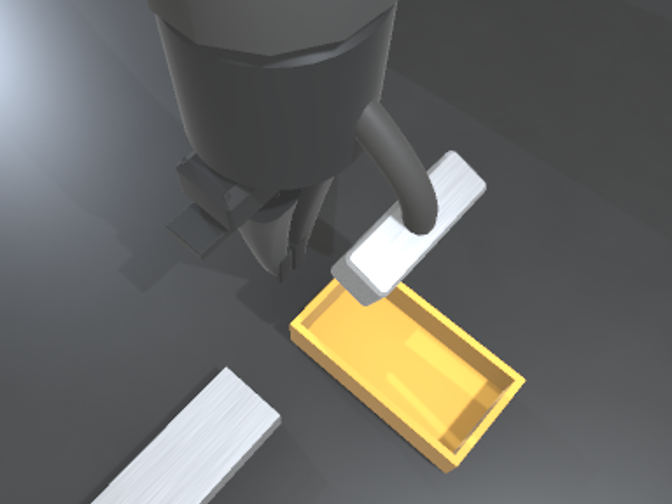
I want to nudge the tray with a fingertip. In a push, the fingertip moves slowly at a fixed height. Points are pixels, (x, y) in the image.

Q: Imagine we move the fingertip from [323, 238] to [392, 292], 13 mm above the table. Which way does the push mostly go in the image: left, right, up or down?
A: right

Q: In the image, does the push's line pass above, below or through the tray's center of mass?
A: Above it

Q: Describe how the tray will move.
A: It slides, and turns clockwise by about 10° (seen from above).
